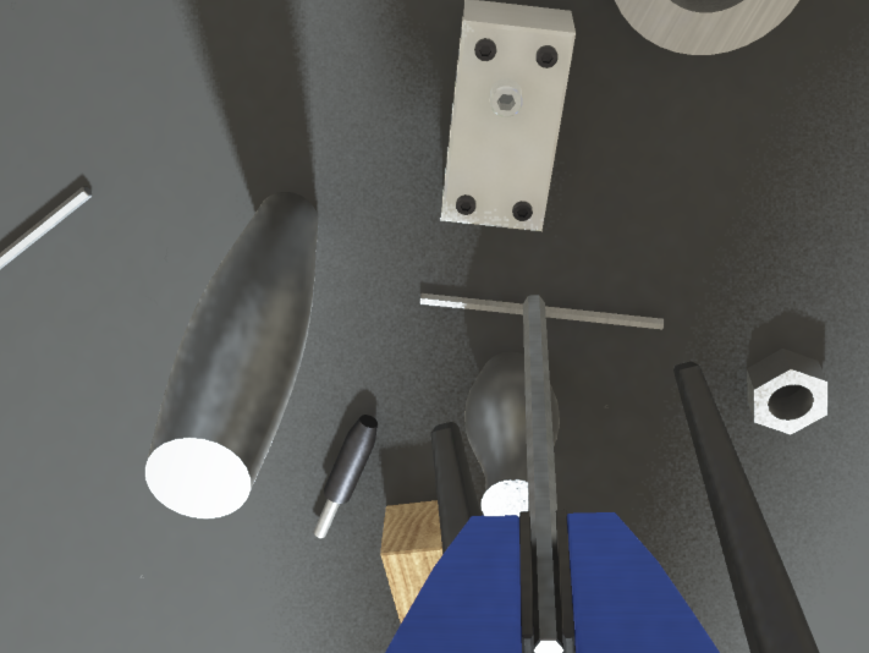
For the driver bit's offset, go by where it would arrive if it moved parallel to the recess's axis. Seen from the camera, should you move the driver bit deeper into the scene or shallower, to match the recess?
Deeper

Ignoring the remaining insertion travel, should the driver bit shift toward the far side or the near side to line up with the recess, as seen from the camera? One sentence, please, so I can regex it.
It should shift toward the far side.

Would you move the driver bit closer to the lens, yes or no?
No

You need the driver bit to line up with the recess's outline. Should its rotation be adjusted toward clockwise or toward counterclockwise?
It should be adjusted toward clockwise.

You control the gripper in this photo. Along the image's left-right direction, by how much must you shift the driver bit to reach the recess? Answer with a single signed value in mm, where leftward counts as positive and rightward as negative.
+3.2 mm

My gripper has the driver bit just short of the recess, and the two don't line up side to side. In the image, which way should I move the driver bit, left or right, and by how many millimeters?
Left, 3.2 mm
